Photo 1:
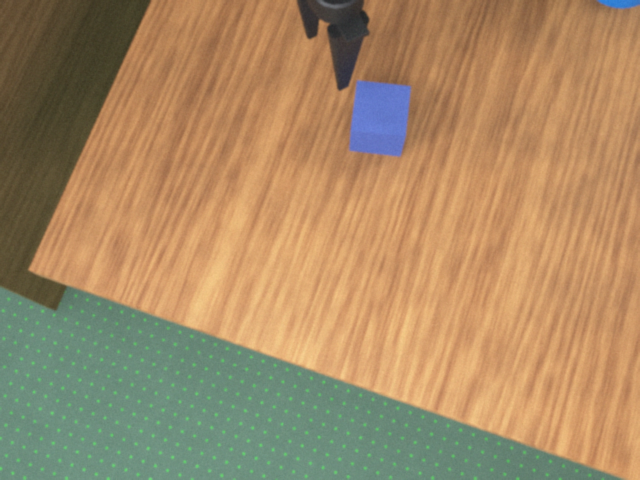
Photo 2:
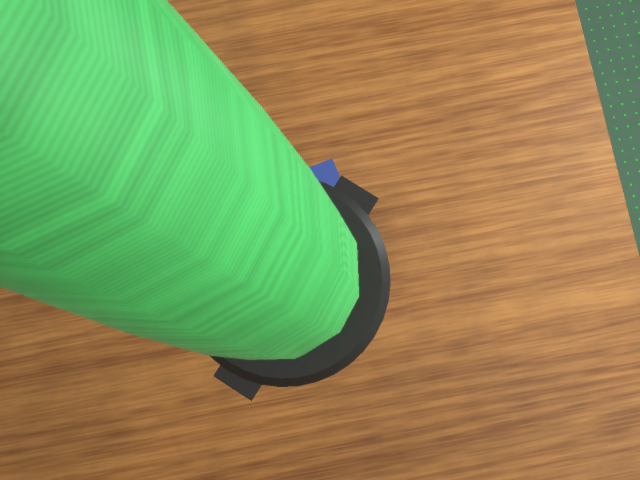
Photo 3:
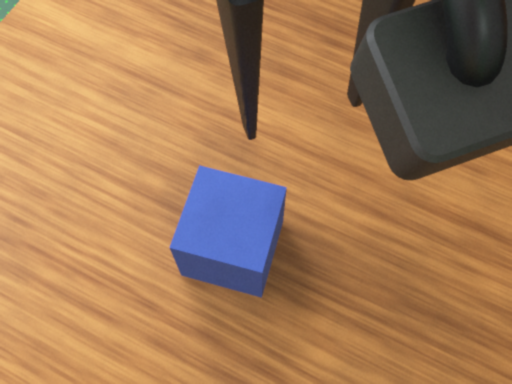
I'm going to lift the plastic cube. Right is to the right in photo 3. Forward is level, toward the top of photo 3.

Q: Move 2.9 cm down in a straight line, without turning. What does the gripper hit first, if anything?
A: Nothing
